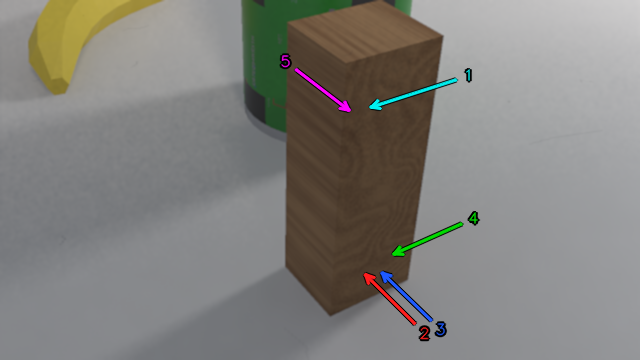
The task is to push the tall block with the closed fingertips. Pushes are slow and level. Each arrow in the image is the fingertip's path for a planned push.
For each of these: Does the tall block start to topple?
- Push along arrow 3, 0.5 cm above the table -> No.
